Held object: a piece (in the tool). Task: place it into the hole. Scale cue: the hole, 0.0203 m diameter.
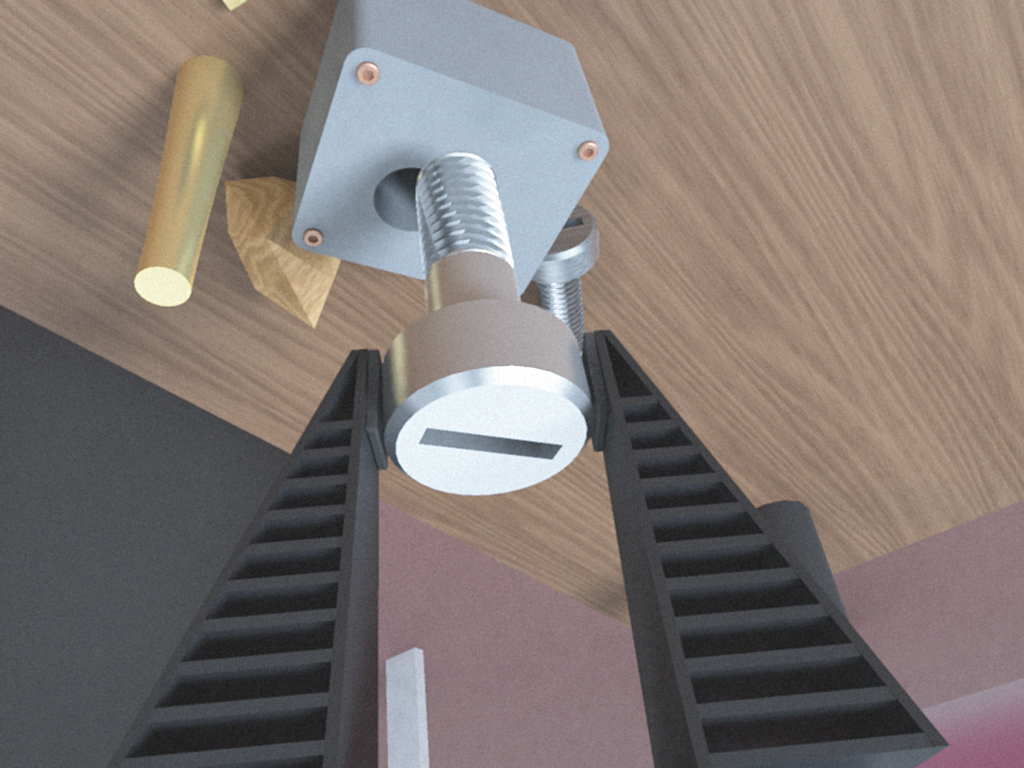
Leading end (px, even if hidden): [456, 184]
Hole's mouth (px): [412, 200]
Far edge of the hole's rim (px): [416, 231]
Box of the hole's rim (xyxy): [373, 167, 451, 231]
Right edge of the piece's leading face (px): [494, 181]
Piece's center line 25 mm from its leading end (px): [466, 255]
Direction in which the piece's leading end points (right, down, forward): [-0.13, -0.77, 0.62]
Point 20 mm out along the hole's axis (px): [416, 249]
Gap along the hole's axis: 0.0150 m
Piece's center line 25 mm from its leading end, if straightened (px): [465, 252]
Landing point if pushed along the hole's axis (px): [452, 149]

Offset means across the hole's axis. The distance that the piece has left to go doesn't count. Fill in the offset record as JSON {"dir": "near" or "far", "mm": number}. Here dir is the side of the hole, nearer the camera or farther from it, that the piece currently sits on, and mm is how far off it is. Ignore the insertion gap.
{"dir": "near", "mm": 14.4}

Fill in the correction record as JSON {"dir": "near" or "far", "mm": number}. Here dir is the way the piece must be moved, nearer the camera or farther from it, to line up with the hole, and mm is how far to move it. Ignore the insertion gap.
{"dir": "far", "mm": 14.4}

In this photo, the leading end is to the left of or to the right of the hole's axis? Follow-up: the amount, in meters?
Right, 0.0114 m

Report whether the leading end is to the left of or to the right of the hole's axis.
Right

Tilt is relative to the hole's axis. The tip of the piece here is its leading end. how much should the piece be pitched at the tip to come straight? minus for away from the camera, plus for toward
-2°

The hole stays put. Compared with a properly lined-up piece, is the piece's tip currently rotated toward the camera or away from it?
The tip is rotated 2° toward the camera.
